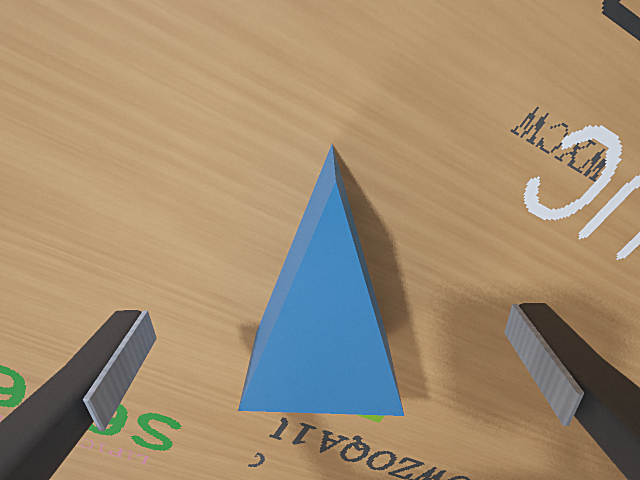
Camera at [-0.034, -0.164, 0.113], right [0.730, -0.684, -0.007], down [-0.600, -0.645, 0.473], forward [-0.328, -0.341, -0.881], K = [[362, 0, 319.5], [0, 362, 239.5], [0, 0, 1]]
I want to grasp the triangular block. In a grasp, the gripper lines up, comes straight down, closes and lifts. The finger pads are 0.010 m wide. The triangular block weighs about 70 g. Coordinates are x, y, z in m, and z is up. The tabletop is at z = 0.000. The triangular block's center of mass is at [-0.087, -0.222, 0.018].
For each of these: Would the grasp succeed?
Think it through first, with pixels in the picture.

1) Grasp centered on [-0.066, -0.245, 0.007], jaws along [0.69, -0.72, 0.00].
Open fingertips: [283, 293] and [536, 305]
Their height above the table: 0.007 m
Way in: a finger hits the triangular block at [270, 363].
Answer: No
